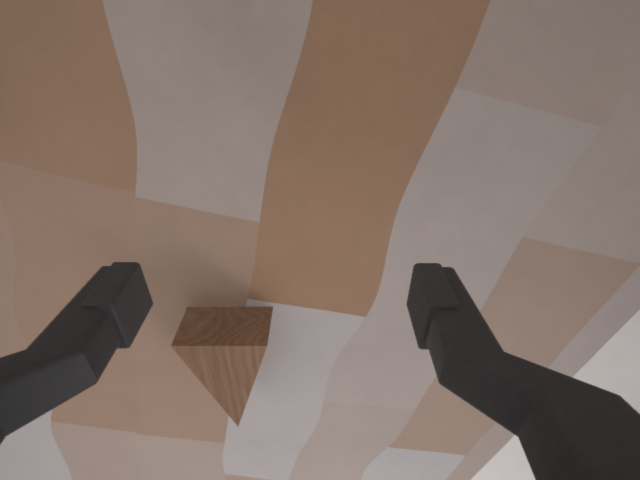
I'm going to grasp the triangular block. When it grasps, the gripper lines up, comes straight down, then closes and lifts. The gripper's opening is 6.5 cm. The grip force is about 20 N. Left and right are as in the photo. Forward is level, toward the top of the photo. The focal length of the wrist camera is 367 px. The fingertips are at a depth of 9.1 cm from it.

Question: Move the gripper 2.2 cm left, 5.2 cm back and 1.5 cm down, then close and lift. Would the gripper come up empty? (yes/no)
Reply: no
